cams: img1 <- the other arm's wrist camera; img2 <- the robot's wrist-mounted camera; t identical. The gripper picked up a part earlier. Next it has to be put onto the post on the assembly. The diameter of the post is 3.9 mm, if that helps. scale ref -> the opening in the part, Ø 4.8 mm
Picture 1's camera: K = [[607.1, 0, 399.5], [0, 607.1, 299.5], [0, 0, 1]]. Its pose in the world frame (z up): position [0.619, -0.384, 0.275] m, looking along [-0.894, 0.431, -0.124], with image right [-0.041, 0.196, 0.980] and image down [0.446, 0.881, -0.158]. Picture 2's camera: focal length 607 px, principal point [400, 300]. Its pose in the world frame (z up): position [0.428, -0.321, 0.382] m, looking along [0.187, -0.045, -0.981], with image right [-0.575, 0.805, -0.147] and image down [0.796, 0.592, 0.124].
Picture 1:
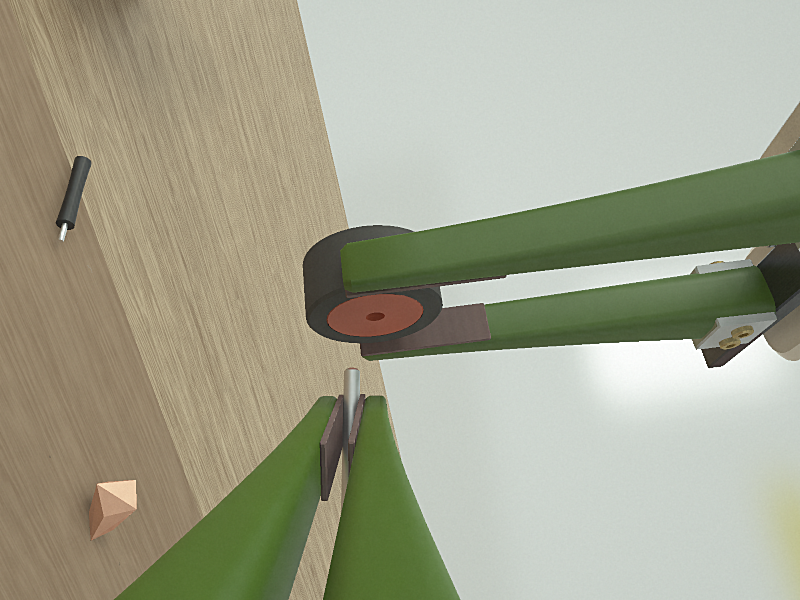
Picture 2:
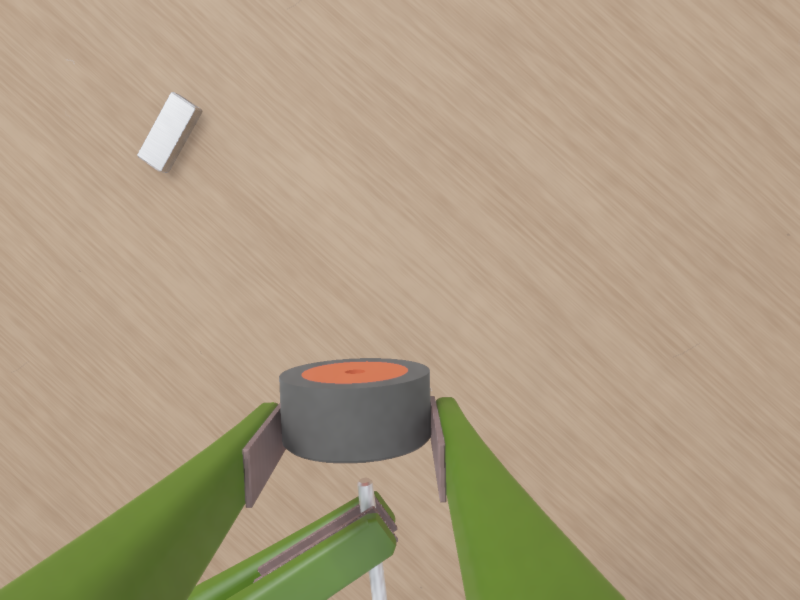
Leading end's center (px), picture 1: [375, 316]
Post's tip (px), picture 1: [352, 369]
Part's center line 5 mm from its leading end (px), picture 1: [373, 299]
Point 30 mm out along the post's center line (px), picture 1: [353, 257]
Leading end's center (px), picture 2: [357, 438]
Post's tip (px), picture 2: [364, 480]
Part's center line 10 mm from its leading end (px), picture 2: [355, 396]
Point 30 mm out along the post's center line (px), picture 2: [349, 363]
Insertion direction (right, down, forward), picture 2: [0.11, 0.98, 0.19]
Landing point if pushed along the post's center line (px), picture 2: [364, 491]
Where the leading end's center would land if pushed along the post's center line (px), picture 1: [375, 368]

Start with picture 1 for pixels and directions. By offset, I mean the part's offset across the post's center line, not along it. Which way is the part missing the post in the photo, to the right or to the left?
It's missing it to the right.

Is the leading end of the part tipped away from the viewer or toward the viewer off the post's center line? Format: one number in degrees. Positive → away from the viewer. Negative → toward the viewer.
-4.9

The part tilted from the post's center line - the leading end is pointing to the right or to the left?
Right

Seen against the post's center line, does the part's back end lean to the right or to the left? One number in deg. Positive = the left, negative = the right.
6.0

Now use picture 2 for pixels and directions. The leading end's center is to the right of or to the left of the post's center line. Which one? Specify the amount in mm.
0.4 mm left
